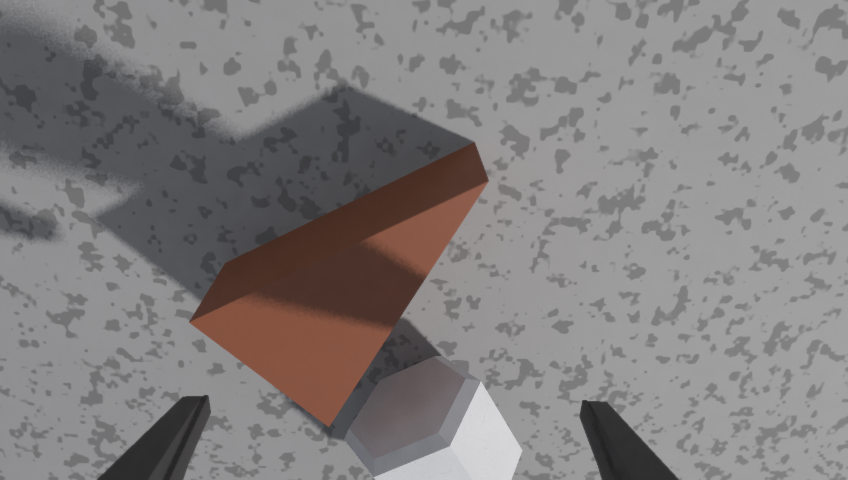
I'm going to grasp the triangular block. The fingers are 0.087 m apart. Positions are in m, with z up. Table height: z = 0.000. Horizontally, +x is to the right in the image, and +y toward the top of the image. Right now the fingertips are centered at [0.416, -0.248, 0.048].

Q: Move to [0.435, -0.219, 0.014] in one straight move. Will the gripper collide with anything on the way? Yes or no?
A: Yes

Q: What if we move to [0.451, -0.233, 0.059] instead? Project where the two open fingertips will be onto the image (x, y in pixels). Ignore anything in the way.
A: [353, 377] and [767, 383]

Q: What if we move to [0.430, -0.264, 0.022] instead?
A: [294, 385] and [597, 389]

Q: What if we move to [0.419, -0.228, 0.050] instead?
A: [207, 335] and [606, 342]

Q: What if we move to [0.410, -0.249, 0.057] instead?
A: [171, 435] and [564, 439]

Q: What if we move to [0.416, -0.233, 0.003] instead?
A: [248, 257] and [546, 263]

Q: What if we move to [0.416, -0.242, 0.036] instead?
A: [221, 351] and [570, 356]

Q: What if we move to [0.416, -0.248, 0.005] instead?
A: [253, 307] and [543, 312]
